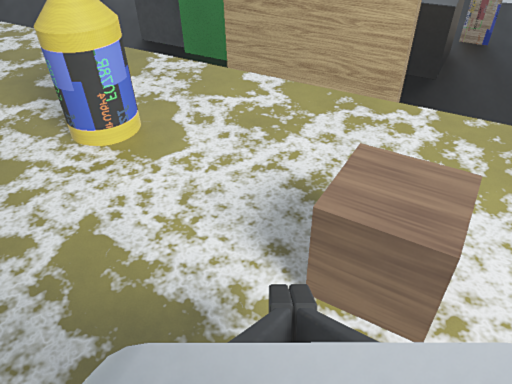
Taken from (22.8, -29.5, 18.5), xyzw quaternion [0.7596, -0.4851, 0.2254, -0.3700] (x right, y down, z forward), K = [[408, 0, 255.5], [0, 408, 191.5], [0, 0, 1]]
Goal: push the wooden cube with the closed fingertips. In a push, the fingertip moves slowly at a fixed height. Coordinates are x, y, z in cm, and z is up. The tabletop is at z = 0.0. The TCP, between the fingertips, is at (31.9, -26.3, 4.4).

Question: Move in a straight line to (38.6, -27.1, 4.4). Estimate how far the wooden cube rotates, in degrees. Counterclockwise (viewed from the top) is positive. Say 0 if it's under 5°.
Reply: -24

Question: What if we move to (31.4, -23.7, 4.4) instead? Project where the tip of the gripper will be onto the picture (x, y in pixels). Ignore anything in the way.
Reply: (224, 303)

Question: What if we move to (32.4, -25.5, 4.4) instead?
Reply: (274, 301)

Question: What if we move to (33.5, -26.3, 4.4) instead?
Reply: (302, 287)

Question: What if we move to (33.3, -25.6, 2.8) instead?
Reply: (283, 309)
